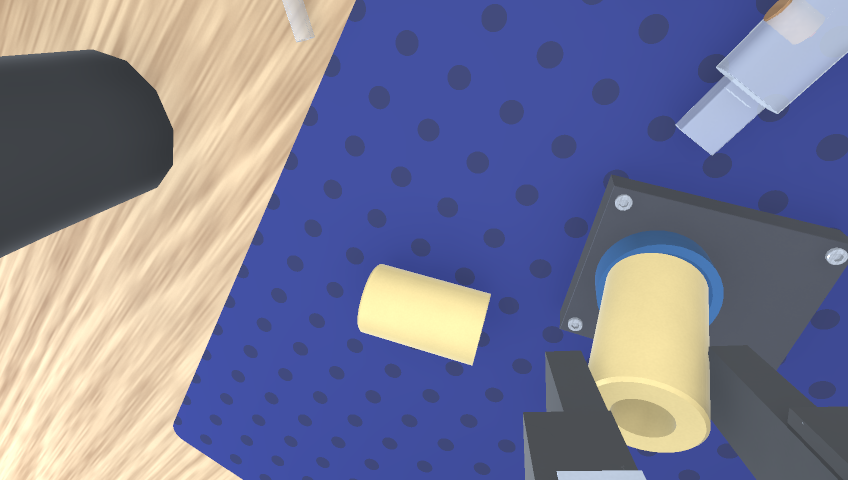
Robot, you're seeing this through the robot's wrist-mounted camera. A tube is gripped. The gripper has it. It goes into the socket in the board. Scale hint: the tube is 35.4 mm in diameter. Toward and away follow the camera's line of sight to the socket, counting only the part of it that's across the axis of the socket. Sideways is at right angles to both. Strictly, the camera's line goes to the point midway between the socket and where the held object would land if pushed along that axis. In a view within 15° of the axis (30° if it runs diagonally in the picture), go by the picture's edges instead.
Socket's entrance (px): (657, 296)
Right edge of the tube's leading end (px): (707, 285)
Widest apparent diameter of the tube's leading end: 103 px
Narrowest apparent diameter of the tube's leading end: 68 px
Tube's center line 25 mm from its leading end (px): (650, 337)
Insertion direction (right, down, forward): [0.27, -0.41, 0.87]
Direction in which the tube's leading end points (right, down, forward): [0.40, -0.60, 0.69]
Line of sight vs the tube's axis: 42°
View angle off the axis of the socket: 31°
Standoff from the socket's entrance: 5 mm
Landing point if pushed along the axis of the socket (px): (652, 282)
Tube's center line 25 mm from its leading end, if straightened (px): (666, 326)
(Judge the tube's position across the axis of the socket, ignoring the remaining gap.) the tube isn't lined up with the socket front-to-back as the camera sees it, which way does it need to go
back, away from the camera
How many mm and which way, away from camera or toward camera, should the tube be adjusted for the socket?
7 mm away from the camera.
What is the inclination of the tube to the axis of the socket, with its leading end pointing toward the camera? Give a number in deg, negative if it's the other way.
+10
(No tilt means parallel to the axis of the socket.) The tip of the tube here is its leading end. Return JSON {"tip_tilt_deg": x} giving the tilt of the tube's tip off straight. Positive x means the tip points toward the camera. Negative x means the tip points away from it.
{"tip_tilt_deg": 10}
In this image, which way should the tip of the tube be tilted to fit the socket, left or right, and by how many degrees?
Left, 14 degrees
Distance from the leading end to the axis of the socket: 7 mm
